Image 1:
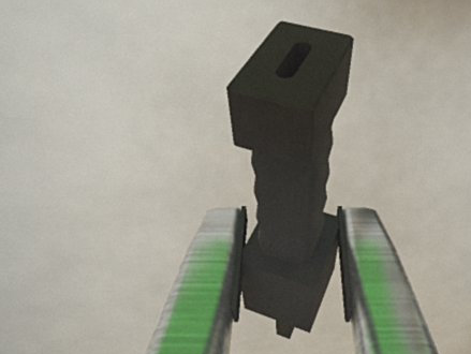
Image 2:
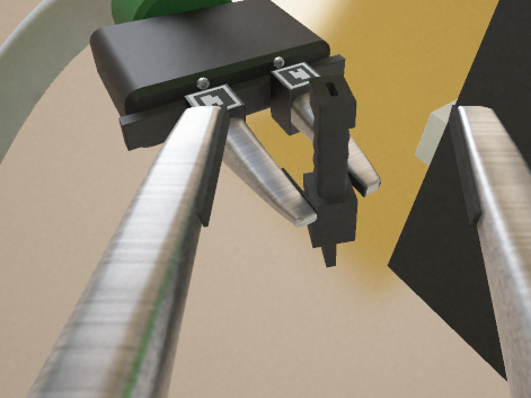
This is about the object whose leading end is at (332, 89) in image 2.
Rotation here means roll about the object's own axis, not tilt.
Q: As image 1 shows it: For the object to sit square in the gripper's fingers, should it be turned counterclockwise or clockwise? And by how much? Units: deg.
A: Counterclockwise, 21°

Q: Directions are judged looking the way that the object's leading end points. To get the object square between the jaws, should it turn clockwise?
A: Yes

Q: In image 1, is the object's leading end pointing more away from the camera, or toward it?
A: Toward

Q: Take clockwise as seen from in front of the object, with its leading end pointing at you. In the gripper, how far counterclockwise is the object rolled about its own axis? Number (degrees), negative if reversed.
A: -21
